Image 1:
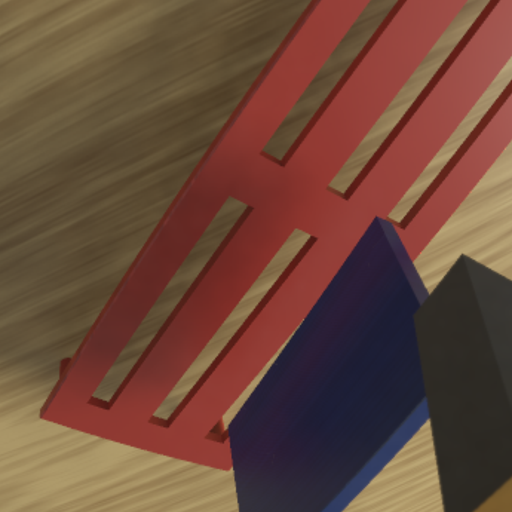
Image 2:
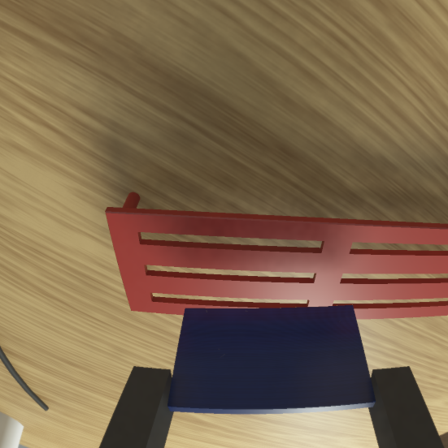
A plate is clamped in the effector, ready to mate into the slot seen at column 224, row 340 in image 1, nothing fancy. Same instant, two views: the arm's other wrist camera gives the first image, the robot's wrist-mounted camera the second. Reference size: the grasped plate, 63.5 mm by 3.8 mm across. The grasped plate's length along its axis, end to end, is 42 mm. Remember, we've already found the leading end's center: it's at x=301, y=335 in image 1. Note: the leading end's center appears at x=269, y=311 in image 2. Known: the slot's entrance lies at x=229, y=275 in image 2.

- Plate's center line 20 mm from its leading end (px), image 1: x=319, y=403
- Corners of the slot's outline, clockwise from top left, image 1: x=295, y=228, x=318, y=238, x=167, y=428, x=147, y=422
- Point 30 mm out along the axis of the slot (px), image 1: x=248, y=443
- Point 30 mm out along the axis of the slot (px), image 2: x=225, y=342
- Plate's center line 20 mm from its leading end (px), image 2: x=270, y=354
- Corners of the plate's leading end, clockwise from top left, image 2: x=185, y=307, x=352, y=304, x=351, y=311, x=186, y=314
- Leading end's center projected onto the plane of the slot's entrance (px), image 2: x=268, y=290
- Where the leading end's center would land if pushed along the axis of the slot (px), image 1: x=290, y=304
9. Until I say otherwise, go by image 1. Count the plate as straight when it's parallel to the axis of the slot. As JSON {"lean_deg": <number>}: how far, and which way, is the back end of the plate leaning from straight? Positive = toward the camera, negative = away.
{"lean_deg": 2}
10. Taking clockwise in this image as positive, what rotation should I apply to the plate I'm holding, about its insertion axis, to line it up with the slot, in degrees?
+5°
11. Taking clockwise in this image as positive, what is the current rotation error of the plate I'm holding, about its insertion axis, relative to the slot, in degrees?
-5°
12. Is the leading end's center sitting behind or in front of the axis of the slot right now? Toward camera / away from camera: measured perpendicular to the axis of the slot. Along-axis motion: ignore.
In front
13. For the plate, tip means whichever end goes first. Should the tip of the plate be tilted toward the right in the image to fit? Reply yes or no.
no
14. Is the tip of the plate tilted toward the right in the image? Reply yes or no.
yes
